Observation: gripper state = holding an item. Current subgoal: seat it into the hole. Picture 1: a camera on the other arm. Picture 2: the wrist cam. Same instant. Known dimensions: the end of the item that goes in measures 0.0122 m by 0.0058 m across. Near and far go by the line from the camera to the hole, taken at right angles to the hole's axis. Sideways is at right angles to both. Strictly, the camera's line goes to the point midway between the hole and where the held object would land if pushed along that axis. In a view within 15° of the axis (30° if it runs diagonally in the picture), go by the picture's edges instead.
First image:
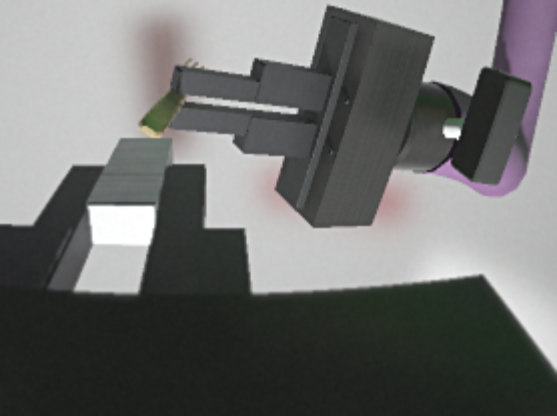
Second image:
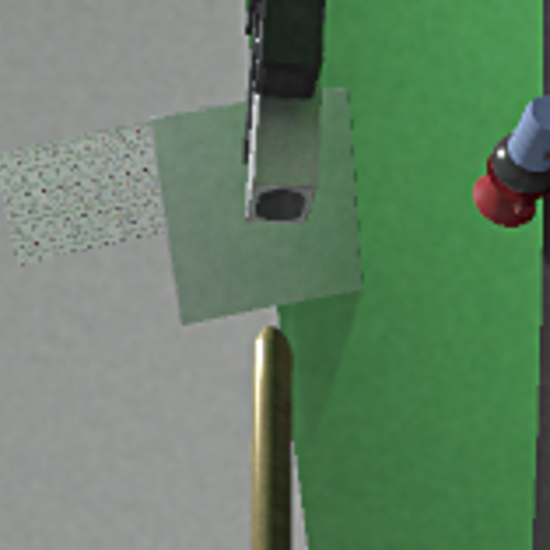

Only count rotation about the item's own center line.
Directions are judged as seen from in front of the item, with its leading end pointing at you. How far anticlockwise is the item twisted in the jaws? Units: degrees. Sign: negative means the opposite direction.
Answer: -18.7
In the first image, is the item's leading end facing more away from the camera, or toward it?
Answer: Toward
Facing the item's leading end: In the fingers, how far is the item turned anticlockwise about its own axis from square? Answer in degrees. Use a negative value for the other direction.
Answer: -18.7
